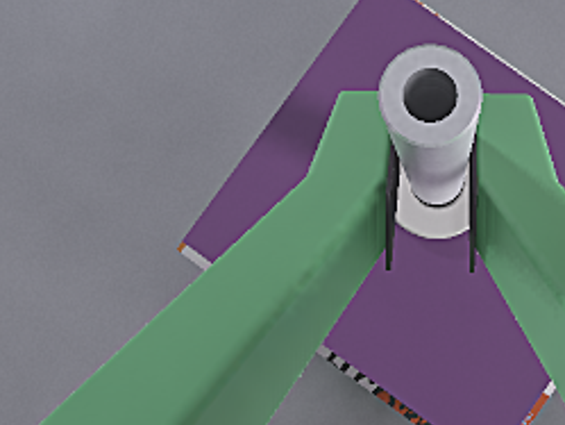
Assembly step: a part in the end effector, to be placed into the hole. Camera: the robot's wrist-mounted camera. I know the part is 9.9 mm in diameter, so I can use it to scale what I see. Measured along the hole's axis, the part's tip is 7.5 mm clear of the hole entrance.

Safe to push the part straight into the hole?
Yes. It's lined up and straight, so push it straight in.
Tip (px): [436, 177]
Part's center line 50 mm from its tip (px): [434, 148]
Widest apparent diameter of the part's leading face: 55 px
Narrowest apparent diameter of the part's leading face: 54 px
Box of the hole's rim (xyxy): [409, 153, 463, 207]
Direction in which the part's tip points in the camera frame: [0.01, 0.10, 0.99]
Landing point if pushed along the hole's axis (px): [436, 180]
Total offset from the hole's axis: 0.0 mm
